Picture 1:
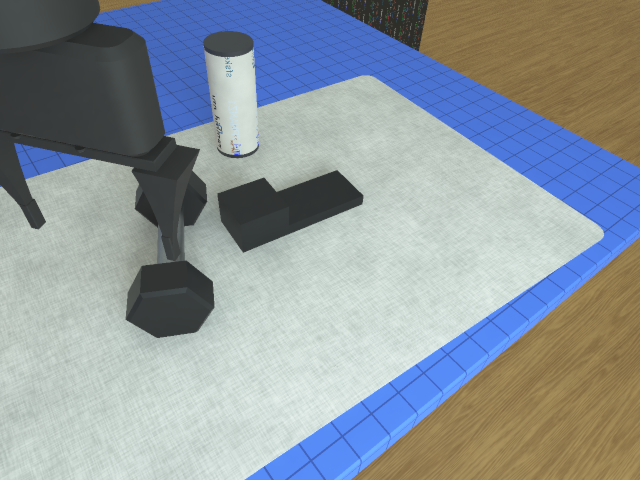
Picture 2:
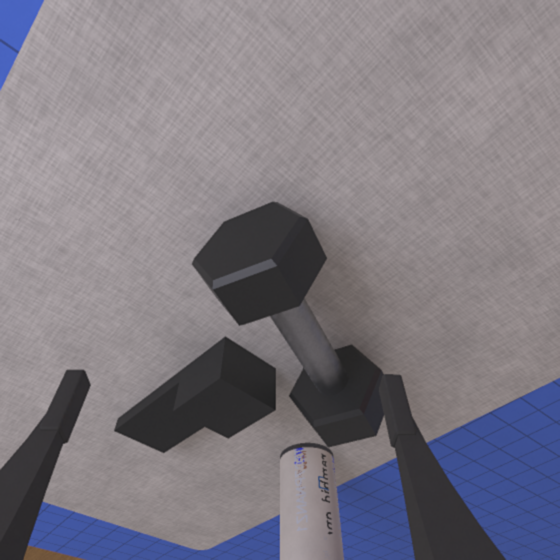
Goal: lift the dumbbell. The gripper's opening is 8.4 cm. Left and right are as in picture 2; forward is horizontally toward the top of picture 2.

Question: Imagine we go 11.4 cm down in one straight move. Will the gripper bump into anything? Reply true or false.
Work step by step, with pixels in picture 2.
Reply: Path of the gripper's tip: (235, 379) to (253, 191)
Height above the table: 14.9 cm to 3.5 cm
Nothing is in the way.
Answer: false
